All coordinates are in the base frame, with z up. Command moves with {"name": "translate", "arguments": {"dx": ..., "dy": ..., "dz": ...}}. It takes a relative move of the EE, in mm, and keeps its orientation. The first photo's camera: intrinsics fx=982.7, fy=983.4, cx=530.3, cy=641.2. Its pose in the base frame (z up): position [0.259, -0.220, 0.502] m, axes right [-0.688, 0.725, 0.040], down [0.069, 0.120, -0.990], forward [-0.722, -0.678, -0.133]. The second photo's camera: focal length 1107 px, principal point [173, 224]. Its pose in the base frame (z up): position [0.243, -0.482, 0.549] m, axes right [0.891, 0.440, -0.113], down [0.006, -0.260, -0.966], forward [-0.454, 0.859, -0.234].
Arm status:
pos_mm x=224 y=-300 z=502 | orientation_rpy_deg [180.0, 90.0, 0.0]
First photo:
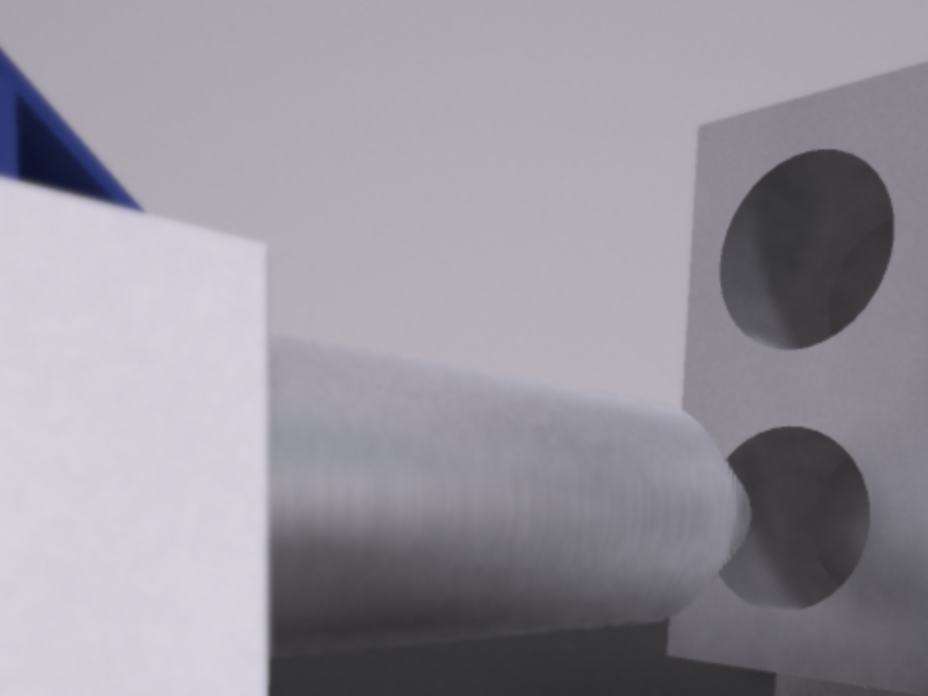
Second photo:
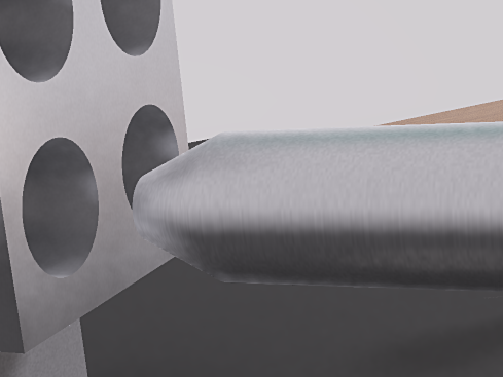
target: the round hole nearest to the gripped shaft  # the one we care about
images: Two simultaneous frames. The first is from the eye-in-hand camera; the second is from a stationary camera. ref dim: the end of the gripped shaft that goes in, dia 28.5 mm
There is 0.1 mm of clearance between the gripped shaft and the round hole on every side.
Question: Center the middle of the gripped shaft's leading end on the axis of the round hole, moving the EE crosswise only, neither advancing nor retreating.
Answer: {"name": "translate", "arguments": {"dx": 0, "dy": 0, "dz": 0}}
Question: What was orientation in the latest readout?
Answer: [180.0, 90.0, 0.0]
